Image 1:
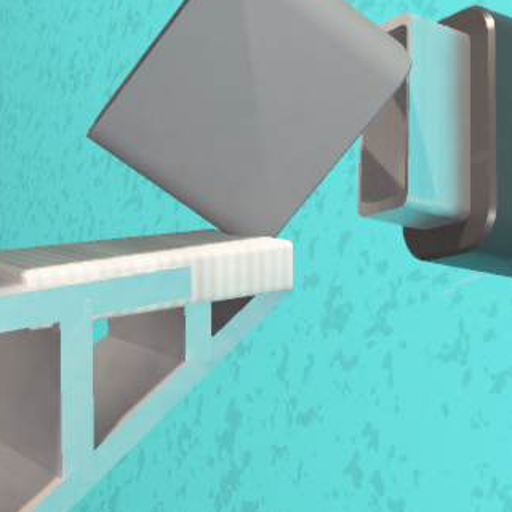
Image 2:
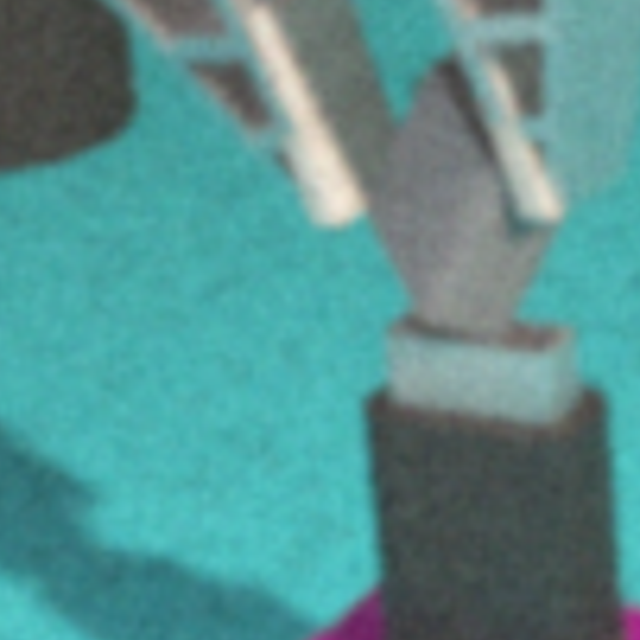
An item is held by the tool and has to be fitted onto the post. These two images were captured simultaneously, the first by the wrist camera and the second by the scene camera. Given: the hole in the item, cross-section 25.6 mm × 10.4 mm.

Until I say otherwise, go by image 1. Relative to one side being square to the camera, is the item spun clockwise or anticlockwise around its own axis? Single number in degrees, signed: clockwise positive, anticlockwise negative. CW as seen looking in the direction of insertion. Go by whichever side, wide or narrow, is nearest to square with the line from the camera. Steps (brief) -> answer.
Across its leading end, its midline runs from (255, 240) to (408, 53)
Square to the camera, that would run from (256, 248) to (403, 49)
So it's rolled about 12° clockwise
Final answer: +12
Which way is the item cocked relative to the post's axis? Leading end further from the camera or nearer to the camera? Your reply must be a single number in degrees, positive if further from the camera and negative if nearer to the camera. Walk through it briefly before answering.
If it were straight, the item would be seen about 57° from end-on
It's seen about 76° from end-on
Its rear end leans 76 - 57 = 19° further from the camera, so its leading end points nearer to the camera
Final answer: -19
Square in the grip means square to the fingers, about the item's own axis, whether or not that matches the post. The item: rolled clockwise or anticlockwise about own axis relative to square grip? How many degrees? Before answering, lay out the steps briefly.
Across its leading end, its midline runs from (255, 240) to (408, 53)
Square in the fingers, that would run from (259, 251) to (399, 49)
So it's rolled about 19° clockwise
Final answer: 19° clockwise
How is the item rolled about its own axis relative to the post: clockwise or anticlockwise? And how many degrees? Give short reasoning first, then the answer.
Across its leading end, its midline runs from (255, 240) to (408, 53)
Matched to the post, that would run from (274, 250) to (379, 59)
So it's rolled about 41° clockwise
Final answer: 41° clockwise
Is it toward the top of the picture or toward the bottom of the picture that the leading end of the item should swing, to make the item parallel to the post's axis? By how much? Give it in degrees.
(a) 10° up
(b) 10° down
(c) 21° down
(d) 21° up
d
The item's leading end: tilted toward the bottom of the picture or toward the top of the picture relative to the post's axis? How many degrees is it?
21° down
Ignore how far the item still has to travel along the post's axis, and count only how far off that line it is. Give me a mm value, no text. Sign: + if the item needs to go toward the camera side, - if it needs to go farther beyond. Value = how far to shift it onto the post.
-2.3
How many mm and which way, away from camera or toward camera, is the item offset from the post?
2.3 mm toward the camera.
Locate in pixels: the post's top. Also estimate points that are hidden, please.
(383, 114)
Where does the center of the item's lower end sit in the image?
(330, 149)
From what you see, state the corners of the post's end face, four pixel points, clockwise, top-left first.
(363, 33), (410, 9), (407, 205), (356, 219)
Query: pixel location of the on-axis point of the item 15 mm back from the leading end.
(228, 73)
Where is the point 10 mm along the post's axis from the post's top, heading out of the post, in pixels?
(317, 95)
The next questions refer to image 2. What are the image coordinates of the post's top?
(479, 330)
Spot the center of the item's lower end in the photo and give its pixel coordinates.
(434, 270)
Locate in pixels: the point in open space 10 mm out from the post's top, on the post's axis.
(473, 260)
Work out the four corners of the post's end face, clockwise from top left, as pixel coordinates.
(379, 332), (415, 305), (579, 328), (546, 356)
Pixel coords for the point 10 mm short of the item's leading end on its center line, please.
(463, 208)
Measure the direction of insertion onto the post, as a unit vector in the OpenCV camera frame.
[0.03, 0.91, 0.42]
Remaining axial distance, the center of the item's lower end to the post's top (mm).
7.8 mm
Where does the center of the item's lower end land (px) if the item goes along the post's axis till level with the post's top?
(438, 324)
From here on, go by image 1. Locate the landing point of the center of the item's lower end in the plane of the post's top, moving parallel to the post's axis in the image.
(382, 162)
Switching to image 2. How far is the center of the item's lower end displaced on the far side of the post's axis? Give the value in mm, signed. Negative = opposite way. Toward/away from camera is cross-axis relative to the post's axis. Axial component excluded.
+3.1
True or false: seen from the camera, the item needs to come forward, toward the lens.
True
